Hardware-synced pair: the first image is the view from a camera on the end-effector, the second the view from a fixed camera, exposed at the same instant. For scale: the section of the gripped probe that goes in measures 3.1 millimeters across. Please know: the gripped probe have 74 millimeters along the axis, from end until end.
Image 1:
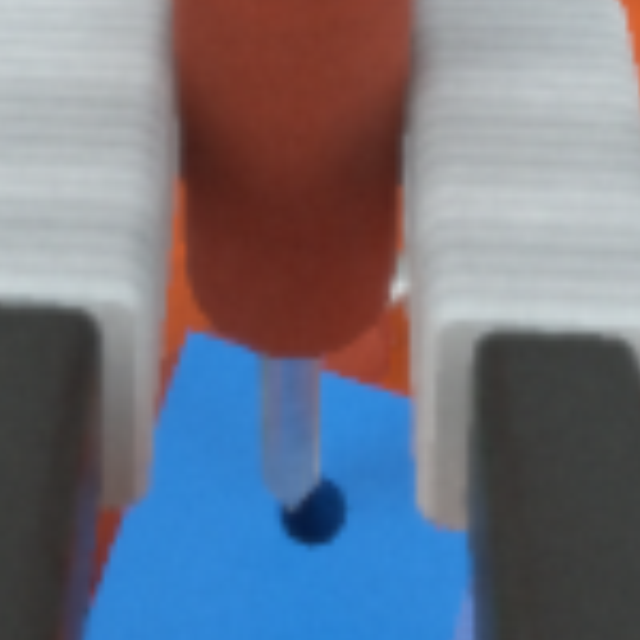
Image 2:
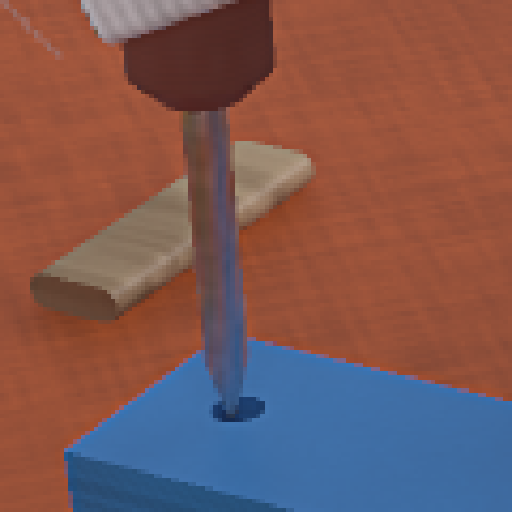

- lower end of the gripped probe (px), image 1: (289,507)
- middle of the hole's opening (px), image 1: (312,510)
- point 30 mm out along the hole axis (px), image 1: (289,221)
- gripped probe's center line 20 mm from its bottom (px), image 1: (290,326)
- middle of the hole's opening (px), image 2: (238,409)
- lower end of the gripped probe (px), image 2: (231,416)
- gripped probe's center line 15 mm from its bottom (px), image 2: (214,223)
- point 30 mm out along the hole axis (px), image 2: (196,23)
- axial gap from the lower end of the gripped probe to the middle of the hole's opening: 0.2 mm
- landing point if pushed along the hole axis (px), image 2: (231,418)
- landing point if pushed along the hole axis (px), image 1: (289,509)

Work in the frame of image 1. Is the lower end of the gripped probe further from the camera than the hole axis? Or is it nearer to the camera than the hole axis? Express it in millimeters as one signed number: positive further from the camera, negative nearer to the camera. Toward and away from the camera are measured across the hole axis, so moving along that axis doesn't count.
0.1

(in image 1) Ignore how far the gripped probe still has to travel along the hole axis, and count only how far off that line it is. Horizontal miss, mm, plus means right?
-1.2 mm

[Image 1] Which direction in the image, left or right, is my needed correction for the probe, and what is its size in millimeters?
Right, 1.2 mm

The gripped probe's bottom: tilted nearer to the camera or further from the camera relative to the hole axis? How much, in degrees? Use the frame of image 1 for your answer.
0°

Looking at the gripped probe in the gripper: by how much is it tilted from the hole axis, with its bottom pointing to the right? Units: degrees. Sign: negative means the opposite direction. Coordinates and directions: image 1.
-2

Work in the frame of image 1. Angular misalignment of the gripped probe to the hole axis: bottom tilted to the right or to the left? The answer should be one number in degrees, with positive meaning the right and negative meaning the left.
-2
